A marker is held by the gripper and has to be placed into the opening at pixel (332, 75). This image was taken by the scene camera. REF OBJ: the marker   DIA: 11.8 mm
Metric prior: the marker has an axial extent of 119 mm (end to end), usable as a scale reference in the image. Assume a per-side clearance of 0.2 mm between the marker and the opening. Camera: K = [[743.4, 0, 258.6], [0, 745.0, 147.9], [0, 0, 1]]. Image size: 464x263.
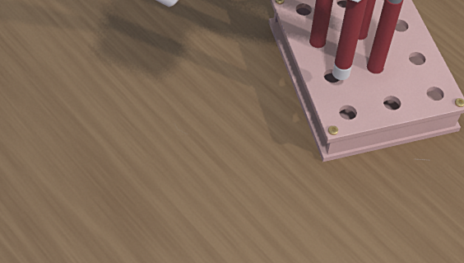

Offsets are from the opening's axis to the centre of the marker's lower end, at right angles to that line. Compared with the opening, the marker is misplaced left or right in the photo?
Right
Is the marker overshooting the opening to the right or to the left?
right
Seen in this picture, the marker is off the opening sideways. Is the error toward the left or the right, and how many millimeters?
Toward the right, 6 mm
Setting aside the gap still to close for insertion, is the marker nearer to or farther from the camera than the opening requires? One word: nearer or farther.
nearer
